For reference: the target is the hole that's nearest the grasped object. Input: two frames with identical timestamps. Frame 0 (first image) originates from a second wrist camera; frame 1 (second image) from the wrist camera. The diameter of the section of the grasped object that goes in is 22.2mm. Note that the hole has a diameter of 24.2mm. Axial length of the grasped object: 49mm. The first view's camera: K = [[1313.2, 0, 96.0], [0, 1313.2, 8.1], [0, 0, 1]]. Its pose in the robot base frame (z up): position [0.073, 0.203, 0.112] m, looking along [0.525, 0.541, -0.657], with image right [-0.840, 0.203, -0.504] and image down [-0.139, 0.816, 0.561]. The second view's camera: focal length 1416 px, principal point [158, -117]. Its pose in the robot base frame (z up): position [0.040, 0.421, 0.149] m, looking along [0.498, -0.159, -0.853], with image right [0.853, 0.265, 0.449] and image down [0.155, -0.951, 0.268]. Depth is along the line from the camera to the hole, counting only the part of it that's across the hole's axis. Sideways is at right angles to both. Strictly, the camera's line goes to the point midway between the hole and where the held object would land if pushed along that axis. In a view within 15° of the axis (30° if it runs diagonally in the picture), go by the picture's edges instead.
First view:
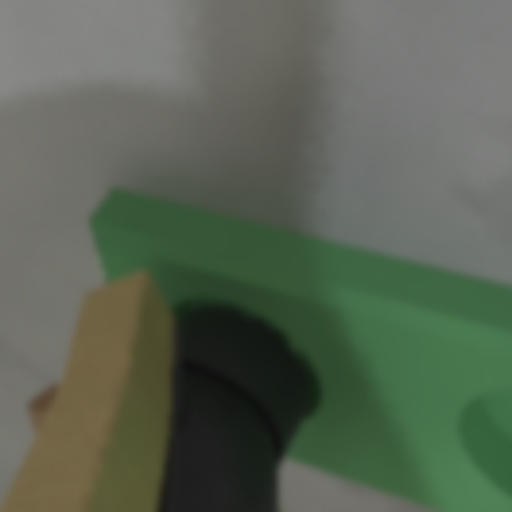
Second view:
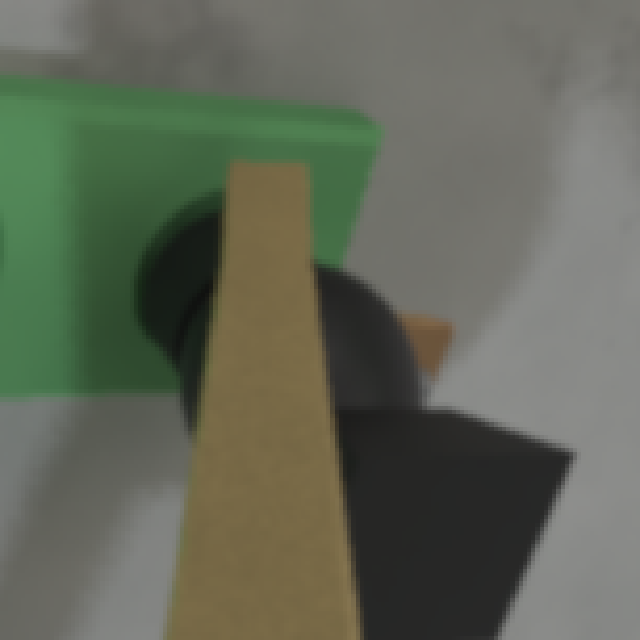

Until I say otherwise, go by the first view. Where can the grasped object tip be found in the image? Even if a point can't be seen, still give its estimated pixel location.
[238, 365]

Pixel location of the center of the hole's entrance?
[240, 361]

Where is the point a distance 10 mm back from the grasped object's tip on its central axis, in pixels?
[208, 417]

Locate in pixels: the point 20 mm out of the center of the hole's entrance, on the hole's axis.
[173, 475]

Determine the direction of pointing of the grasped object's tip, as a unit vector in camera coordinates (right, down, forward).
[0.49, -0.51, 0.71]

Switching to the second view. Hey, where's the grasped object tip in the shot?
[217, 278]

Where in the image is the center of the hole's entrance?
[216, 272]

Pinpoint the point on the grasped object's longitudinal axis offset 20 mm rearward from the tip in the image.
[291, 374]

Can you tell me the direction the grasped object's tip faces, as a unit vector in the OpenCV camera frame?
[-0.40, -0.32, 0.86]

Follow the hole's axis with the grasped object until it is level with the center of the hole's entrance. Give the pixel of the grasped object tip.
[214, 275]

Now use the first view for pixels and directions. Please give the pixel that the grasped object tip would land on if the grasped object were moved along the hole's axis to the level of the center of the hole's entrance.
[241, 360]

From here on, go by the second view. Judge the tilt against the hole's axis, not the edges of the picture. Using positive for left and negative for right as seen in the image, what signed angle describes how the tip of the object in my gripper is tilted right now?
-4°

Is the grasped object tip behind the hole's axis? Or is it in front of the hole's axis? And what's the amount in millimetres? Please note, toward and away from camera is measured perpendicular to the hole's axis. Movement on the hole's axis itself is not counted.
0.0 mm
